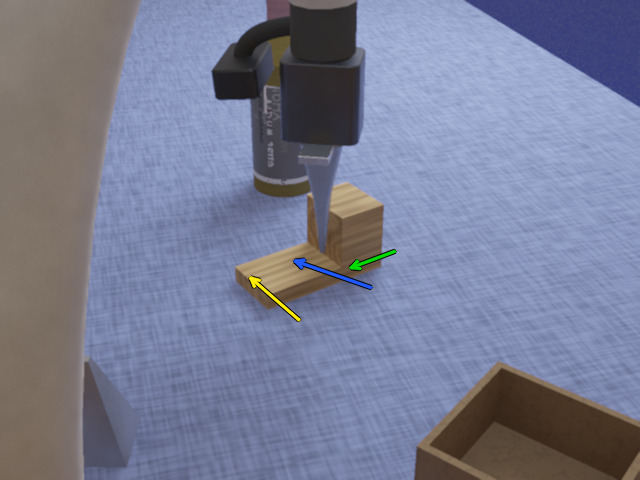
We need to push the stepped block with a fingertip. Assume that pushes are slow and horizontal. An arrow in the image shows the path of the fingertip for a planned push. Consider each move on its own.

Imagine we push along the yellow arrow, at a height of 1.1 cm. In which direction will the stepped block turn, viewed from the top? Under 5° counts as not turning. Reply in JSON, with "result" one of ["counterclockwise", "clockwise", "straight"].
{"result": "clockwise"}

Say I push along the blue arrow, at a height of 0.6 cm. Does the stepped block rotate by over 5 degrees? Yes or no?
Yes
